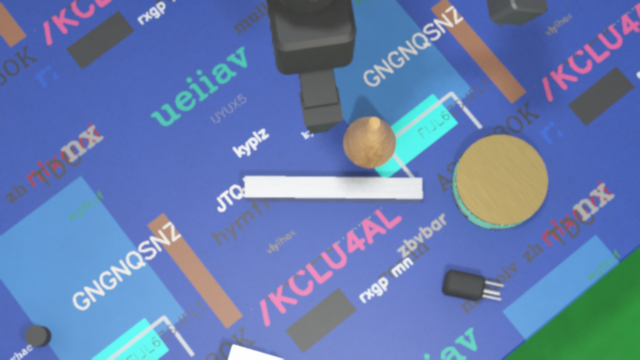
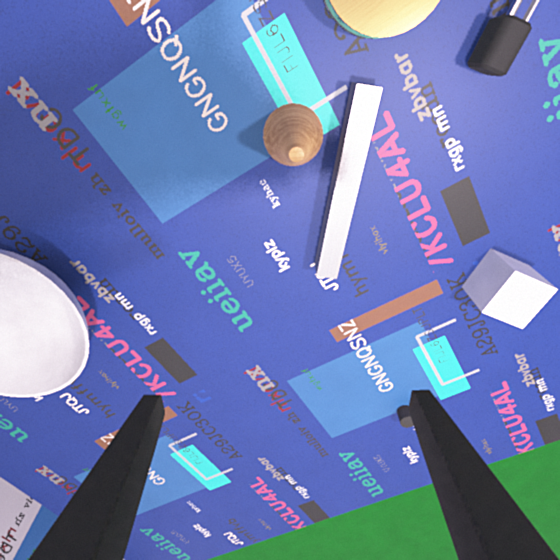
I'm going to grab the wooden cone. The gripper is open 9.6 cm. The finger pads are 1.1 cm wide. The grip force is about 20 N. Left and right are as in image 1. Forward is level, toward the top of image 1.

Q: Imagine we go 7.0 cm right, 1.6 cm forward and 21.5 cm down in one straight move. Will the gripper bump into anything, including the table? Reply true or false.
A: false
